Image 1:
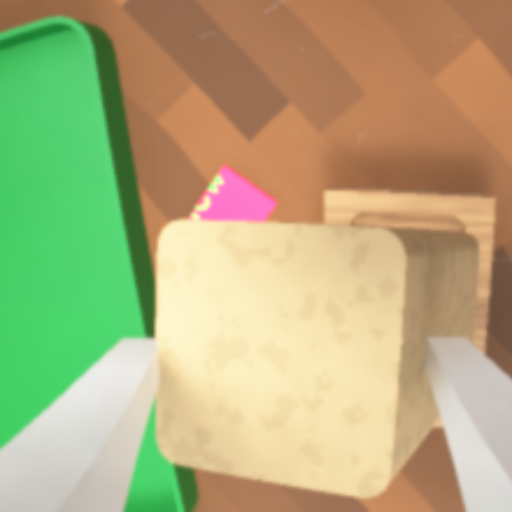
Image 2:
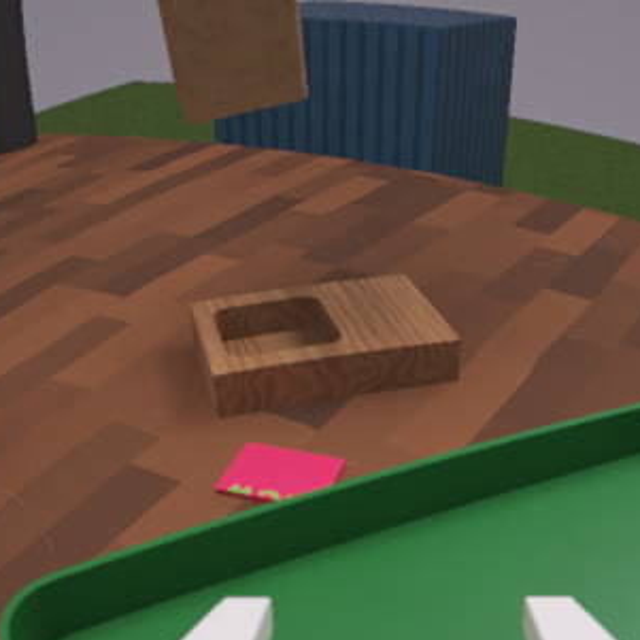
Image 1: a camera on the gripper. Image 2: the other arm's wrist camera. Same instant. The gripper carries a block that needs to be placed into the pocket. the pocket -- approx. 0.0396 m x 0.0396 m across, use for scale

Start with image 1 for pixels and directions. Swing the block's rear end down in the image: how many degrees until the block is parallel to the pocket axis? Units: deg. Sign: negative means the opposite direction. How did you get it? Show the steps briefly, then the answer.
Tip at [400, 304]
50 mm back along its center line: [332, 331]
If it were straight, that would be at [390, 375]
The difference has a component of 38.0 px up in the image
At about 5.72 px/mm, that's 38.0 / 5.72 = 6.6 mm
Its rear end leans asin(6.6 / 50) = 8° that way, so its tip points down in the image
So: +8
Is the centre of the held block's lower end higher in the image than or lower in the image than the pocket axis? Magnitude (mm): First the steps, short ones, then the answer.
Tip at [400, 304], pocket at [406, 269]
Gap along the axis ≈ 84.3 mm
Pushed straight in, it lands at [407, 246]
Its miss has a component of 23.1 px up in the image
Scale that way ≈ 2.86 px/mm
Offset = 23.1 / 2.86 = 8.1 mm
So: higher, 8.1 mm
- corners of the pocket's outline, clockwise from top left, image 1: [350, 210], [466, 215], [459, 328], [347, 322]
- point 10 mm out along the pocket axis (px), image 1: [405, 275]
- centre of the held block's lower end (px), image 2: [239, 90]
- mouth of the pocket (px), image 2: [275, 324]
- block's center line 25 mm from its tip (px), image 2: [227, 17]
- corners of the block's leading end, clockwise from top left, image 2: [173, 84], [282, 60], [310, 98], [189, 126]
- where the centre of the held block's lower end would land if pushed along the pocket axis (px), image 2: [252, 327]
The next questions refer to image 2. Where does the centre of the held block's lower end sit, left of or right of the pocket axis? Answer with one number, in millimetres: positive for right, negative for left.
-8.0
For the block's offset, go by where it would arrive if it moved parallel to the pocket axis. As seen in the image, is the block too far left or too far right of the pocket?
Too far left
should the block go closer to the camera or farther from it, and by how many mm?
farther from the camera, 1.3 mm
